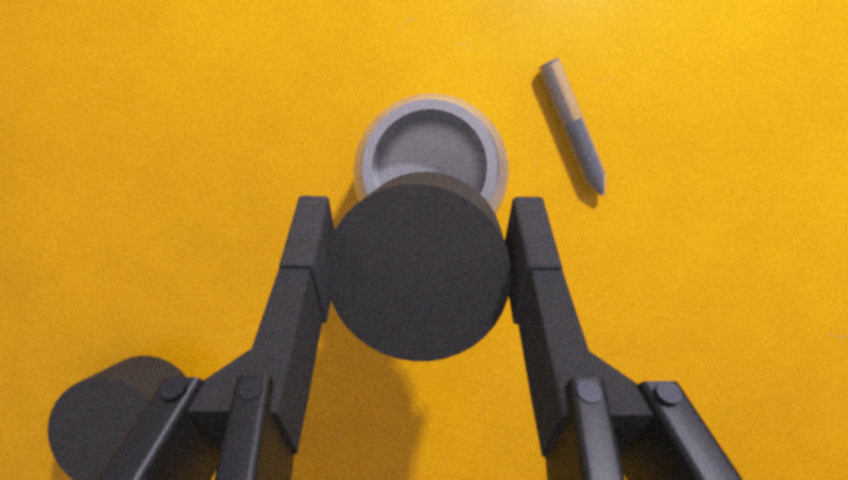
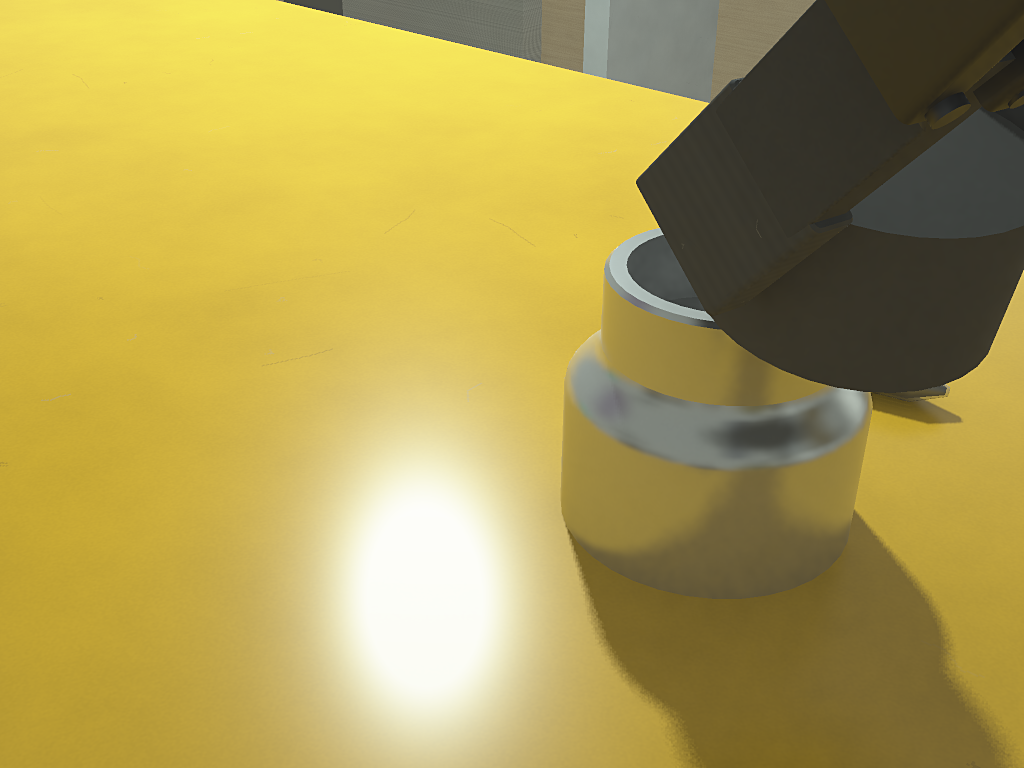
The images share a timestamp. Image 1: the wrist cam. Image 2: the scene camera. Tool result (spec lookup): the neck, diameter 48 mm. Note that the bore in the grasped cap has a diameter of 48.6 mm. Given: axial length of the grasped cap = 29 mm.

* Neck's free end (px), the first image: (429, 167)
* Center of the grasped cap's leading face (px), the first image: (425, 248)
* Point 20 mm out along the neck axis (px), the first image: (428, 162)
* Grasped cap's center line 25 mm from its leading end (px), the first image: (417, 272)
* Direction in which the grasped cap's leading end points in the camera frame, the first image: [0.11, -0.25, 0.96]
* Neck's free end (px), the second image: (728, 268)
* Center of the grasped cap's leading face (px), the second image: (842, 296)
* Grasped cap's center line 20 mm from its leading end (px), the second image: (872, 198)
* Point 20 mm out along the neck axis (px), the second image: (739, 169)
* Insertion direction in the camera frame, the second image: [-0.01, 0.86, 0.51]
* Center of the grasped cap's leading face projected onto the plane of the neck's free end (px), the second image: (838, 322)
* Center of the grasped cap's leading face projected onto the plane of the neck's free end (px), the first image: (426, 247)
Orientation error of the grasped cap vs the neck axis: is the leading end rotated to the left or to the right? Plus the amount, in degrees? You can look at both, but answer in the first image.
Right, 3.9°
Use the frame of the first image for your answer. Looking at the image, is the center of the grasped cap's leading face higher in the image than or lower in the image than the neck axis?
Lower
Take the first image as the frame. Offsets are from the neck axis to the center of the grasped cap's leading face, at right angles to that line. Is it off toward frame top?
No
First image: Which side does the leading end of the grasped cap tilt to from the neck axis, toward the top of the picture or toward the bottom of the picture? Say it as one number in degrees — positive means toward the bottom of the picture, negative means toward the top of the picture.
-10.3
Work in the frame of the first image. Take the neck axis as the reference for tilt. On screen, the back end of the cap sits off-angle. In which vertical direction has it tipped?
Down
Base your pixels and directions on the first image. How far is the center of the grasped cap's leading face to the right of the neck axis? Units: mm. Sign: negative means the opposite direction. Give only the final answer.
-1.1
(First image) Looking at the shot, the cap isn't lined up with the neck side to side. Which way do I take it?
Right
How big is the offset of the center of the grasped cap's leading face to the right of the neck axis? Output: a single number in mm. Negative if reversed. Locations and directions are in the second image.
20.9
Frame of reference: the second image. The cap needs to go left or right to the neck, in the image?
Left
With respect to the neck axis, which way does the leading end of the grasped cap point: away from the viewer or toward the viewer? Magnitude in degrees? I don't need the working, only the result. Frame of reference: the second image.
Away, 9.4°
